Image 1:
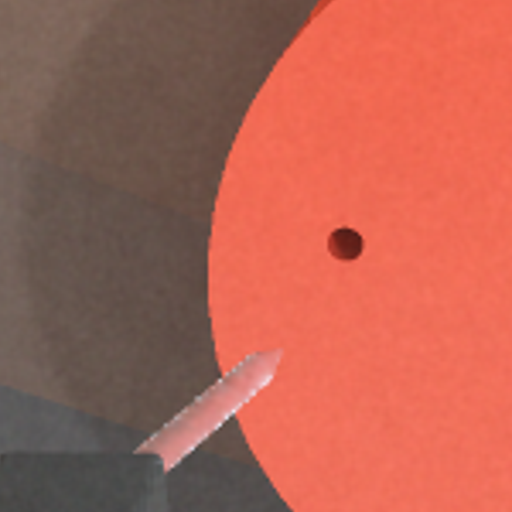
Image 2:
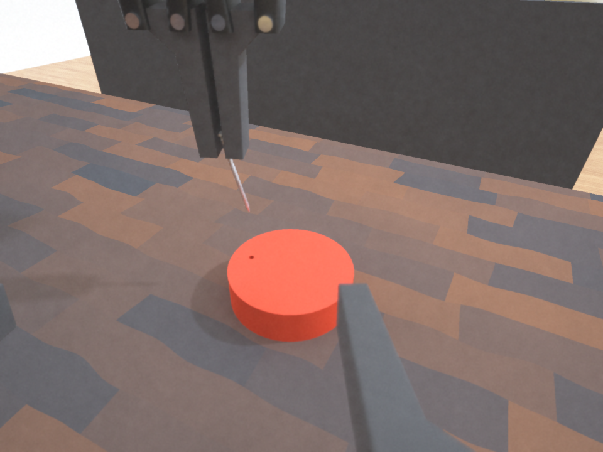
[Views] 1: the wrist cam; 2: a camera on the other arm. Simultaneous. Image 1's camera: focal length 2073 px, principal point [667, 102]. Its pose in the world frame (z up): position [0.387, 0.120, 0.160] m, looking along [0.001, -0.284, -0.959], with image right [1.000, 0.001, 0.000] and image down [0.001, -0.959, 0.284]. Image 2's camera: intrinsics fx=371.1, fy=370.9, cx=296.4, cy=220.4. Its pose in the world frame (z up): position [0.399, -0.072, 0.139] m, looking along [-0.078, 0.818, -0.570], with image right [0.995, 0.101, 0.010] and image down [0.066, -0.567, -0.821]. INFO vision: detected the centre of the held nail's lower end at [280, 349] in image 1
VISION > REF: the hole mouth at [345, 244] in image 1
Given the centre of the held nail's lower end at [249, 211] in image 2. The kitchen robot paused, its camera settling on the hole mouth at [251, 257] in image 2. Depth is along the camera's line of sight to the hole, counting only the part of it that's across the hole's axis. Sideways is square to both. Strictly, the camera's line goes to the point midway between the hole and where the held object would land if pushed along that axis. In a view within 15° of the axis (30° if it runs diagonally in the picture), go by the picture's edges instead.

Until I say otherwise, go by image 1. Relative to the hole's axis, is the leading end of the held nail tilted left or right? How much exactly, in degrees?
Right, 14°
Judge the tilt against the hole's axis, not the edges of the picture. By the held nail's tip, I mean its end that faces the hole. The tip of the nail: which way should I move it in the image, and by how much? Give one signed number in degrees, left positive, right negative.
14°
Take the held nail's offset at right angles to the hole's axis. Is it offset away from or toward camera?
Toward
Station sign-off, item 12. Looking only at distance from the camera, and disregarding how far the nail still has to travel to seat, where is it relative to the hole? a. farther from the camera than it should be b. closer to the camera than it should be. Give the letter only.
b
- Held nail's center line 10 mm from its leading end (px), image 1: [204, 415]
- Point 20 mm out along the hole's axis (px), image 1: [298, 354]
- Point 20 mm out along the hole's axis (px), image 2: [249, 224]
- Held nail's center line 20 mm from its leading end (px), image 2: [235, 173]
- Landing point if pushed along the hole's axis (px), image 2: [252, 253]
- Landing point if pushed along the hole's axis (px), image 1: [343, 210]
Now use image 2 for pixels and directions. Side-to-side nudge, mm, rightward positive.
-1 mm
